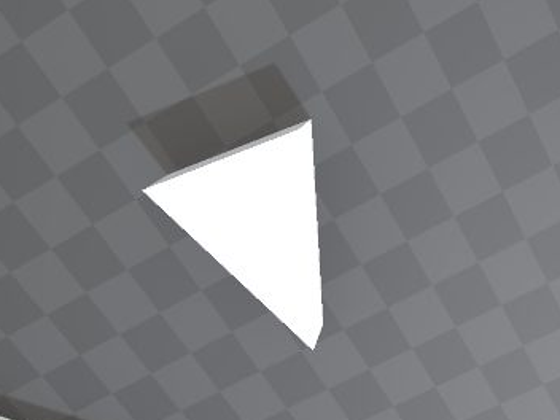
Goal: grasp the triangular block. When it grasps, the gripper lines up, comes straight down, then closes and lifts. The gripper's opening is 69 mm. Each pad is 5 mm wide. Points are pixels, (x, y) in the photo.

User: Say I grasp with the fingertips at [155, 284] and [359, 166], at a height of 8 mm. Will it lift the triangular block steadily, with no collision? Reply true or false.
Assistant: true
